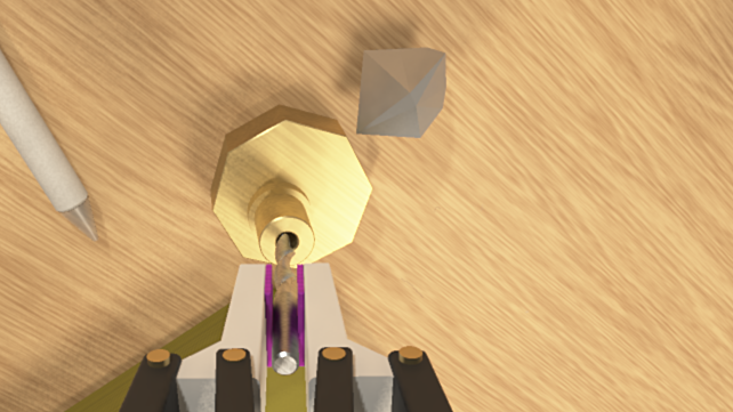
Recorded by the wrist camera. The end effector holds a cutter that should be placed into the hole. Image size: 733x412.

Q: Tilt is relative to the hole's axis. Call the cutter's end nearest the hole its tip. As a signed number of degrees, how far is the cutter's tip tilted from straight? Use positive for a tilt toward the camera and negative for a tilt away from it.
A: -4°
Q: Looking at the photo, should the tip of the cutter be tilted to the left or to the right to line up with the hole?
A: To the left.
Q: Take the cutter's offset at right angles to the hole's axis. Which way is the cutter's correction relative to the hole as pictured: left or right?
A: Right
